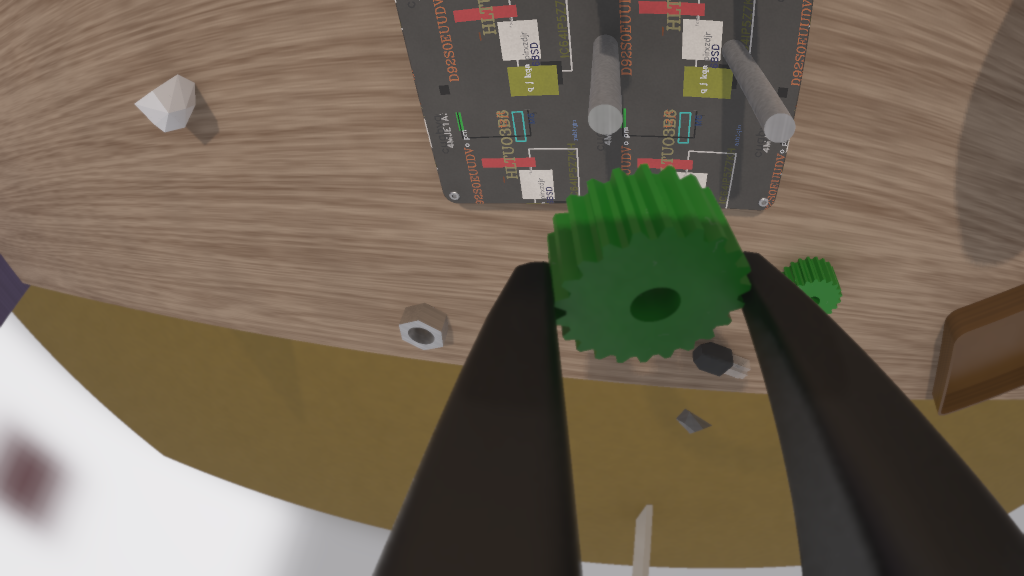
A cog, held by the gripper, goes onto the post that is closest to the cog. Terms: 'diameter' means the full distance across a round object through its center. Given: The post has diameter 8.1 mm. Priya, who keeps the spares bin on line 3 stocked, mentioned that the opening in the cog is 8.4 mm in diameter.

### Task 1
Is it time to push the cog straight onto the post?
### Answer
No. Tilt the cog's rear end 11 degrees left, pivoting on its leading end. Move the cog 6.1 mm left and 4.5 mm to the near side. Then guide it straight on.
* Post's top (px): (605,119)
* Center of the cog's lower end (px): (636,239)
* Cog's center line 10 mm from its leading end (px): (648,279)
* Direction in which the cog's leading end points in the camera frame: [-0.02, -0.73, 0.68]
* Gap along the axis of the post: 37.5 mm
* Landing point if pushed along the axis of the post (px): (631,135)
